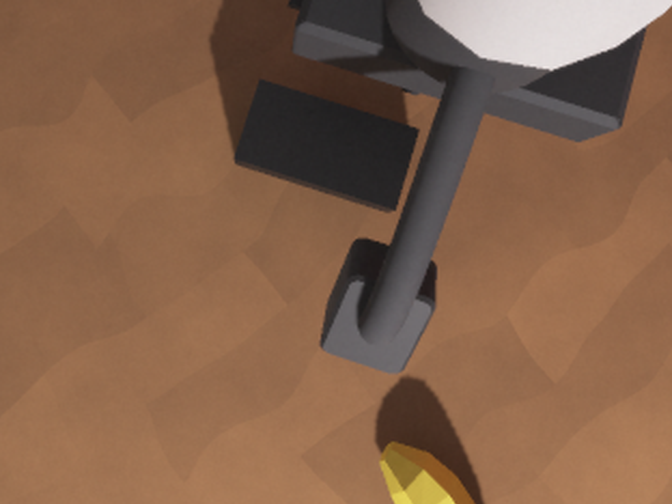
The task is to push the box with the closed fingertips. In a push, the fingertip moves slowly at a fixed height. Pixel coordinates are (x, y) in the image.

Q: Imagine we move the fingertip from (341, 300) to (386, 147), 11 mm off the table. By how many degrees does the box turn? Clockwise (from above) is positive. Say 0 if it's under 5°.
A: -39
